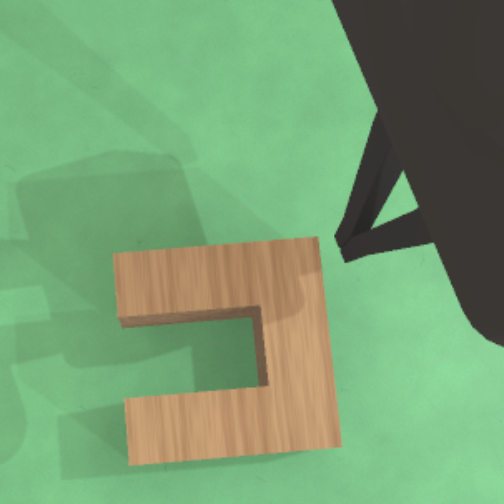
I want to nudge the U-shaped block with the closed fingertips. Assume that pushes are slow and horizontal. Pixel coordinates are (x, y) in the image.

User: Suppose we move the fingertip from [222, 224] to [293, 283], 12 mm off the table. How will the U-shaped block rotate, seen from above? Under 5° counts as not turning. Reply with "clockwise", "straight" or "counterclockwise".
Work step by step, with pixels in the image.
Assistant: In the image, it goes mostly right.
The center of mass is at [234, 351].
The push's line passes above the center of mass.
Pushing right, above the center of mass, turns it clockwise.
Answer: clockwise
